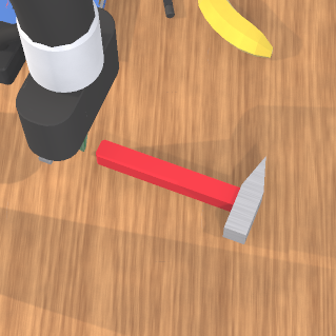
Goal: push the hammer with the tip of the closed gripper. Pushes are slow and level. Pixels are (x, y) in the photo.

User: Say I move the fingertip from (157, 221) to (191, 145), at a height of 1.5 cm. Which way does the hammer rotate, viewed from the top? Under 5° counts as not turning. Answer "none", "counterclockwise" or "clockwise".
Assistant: clockwise
